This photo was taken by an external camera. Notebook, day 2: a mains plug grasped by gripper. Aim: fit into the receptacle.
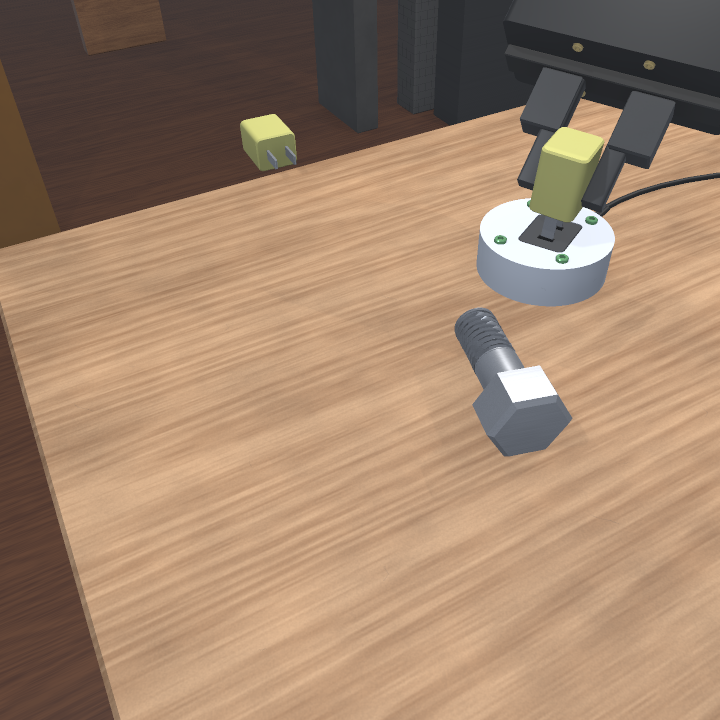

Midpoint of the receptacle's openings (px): [550, 232]
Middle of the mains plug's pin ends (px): [551, 231]
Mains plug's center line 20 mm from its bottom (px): [560, 198]
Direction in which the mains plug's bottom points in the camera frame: [-0.02, 0.69, 0.72]
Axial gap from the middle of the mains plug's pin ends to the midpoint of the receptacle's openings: 1 mm
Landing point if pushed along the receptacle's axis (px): [551, 233]
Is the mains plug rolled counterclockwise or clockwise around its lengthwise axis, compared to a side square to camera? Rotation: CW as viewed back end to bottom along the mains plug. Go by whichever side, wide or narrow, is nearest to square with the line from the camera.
Clockwise
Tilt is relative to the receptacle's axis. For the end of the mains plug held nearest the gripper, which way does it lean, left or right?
right
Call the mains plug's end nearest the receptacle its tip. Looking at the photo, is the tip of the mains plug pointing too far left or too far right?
It's pointing too far left.
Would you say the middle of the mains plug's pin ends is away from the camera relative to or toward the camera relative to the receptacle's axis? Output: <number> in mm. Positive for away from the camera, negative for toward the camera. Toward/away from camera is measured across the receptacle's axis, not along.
-1
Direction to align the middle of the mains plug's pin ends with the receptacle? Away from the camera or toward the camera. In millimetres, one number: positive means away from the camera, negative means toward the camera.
1
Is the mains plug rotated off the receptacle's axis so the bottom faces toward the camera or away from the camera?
Away
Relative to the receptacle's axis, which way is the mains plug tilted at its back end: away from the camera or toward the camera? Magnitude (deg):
Toward, 3°
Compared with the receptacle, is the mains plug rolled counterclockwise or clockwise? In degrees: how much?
Counterclockwise, 1°
